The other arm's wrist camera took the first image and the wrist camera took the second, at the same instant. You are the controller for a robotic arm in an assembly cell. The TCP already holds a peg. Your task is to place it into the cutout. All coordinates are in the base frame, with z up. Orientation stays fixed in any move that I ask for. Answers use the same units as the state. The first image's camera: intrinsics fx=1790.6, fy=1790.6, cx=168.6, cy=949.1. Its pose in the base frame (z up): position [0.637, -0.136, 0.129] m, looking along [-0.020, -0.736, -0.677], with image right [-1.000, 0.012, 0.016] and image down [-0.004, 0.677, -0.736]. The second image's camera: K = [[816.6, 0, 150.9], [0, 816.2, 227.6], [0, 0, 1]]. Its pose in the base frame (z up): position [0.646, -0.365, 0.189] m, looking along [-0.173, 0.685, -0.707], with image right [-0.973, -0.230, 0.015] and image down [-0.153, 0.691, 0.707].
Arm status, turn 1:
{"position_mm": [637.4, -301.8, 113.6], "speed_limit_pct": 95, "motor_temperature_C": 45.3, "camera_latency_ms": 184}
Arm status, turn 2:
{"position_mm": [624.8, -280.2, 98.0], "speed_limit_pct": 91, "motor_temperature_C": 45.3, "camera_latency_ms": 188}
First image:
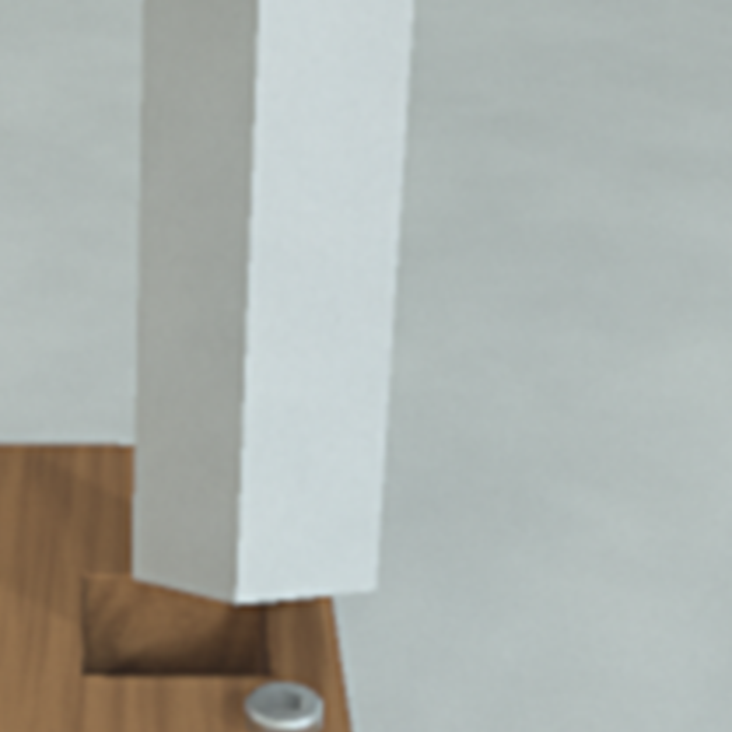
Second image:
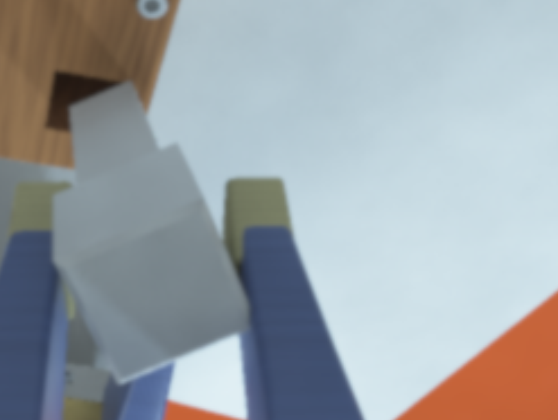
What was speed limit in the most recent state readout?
91%

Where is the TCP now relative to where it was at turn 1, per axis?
[-12.6, 21.6, -15.6]

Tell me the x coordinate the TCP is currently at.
624.8

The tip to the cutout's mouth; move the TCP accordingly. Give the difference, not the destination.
[6.2, -0.2, -3.8]

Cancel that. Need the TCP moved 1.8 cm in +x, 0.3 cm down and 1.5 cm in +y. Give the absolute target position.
[642.8, -265.2, 95.0]
